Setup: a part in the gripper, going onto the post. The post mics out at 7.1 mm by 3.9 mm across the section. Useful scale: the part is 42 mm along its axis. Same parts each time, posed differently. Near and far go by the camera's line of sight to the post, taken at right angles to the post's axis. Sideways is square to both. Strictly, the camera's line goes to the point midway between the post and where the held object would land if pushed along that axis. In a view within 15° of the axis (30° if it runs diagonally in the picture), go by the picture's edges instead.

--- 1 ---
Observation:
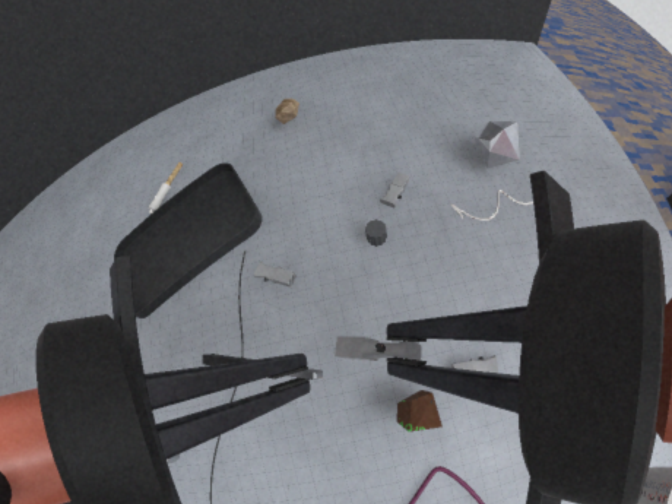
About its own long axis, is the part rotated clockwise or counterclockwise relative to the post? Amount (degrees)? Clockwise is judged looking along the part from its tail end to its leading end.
Clockwise, 12°
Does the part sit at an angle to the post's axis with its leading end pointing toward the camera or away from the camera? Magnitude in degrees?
0°
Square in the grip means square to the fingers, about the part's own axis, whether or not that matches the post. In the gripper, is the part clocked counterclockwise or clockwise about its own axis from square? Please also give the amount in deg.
Clockwise, 12°
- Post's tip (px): (319, 375)
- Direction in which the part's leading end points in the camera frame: [-0.85, 0.00, 0.53]
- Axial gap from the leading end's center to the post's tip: 0.5 mm

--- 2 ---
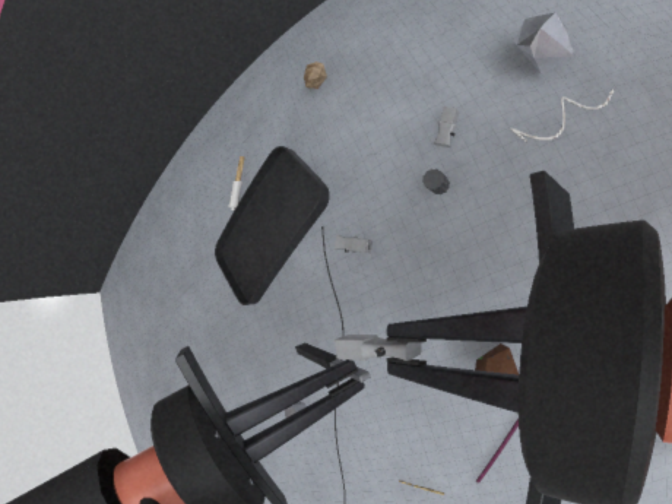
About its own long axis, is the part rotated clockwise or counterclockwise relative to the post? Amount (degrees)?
Clockwise, 12°
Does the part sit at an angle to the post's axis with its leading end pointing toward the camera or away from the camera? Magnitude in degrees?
Toward, 22°
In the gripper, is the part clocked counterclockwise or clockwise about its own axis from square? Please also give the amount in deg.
Counterclockwise, 9°
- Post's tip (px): (365, 377)
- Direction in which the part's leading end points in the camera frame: [-0.85, 0.00, 0.53]
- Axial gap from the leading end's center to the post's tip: 4.7 mm

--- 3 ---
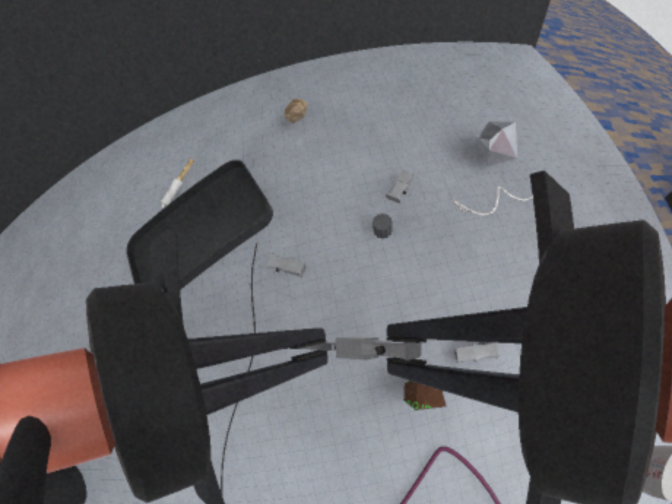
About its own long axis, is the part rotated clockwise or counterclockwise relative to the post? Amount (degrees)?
0°
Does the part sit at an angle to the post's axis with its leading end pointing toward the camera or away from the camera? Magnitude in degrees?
0°
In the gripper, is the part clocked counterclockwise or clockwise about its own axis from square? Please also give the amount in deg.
0°
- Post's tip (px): (337, 346)
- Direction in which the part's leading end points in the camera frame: [-0.85, 0.00, 0.53]
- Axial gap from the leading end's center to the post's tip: 4.3 mm

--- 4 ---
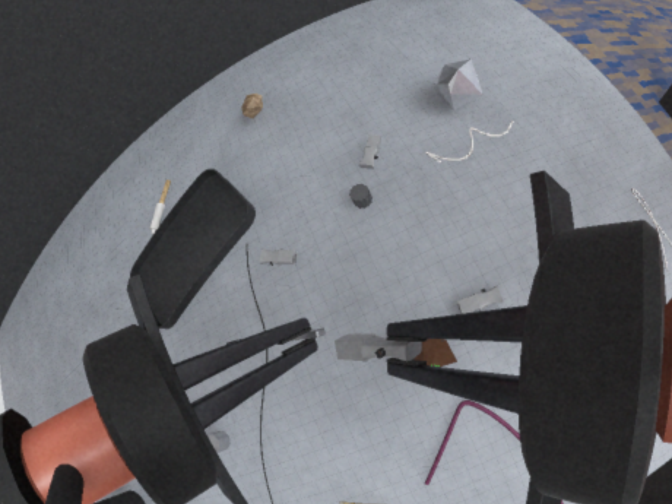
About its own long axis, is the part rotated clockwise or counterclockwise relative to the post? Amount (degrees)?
Counterclockwise, 1°
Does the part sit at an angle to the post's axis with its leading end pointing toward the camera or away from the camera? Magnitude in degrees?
Toward, 6°
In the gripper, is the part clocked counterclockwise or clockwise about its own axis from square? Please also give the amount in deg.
Counterclockwise, 14°
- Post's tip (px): (321, 332)
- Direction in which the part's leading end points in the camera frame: [-0.85, 0.00, 0.53]
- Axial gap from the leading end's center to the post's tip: 14.7 mm

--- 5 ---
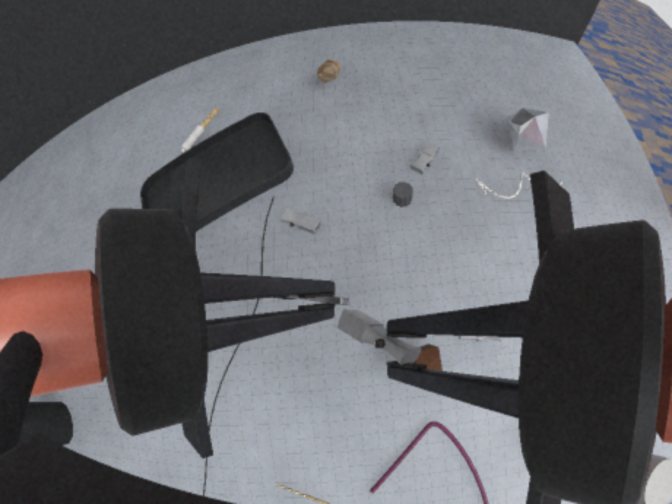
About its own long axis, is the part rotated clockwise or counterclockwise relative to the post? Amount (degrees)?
0°
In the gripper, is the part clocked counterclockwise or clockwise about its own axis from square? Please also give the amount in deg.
0°
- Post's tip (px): (345, 301)
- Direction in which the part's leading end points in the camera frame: [-0.76, -0.44, 0.48]
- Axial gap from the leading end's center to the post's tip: 3.0 mm

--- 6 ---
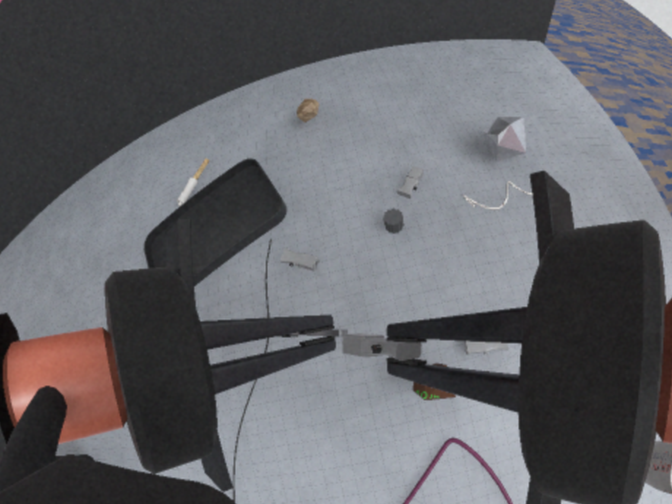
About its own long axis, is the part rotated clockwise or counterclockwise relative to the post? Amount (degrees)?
0°
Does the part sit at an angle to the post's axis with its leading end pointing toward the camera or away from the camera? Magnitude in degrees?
Away, 11°
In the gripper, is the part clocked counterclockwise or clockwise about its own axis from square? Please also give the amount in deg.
0°
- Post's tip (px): (344, 332)
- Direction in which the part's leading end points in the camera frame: [-0.69, -0.05, 0.72]
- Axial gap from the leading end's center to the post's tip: 5.7 mm

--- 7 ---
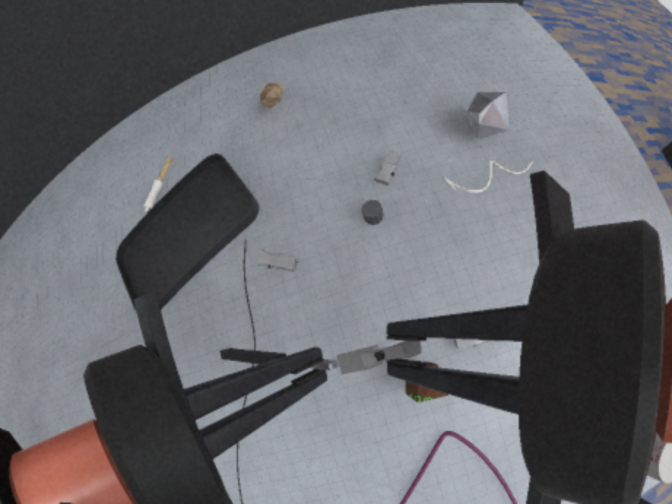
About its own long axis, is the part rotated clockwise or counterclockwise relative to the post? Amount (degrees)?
Clockwise, 3°
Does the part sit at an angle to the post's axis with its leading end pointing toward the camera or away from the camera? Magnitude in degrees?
Away, 5°
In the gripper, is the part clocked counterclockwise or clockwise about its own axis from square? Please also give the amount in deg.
Counterclockwise, 6°
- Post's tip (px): (335, 365)
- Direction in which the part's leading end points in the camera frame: [-0.79, 0.24, 0.57]
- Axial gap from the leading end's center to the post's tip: 6.9 mm

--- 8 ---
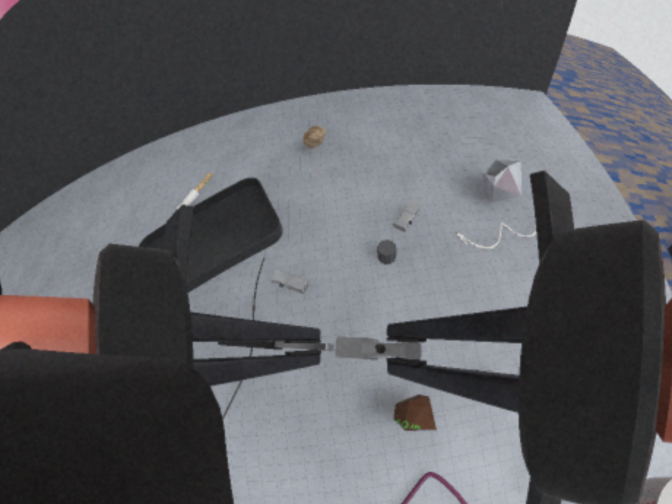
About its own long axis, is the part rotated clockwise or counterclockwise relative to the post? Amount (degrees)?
0°
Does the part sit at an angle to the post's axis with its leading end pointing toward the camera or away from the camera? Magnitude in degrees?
0°
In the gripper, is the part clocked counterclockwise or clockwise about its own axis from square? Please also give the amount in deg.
Clockwise, 9°
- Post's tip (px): (330, 347)
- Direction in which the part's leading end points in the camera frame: [-0.85, 0.00, 0.53]
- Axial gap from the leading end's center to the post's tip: 8.9 mm
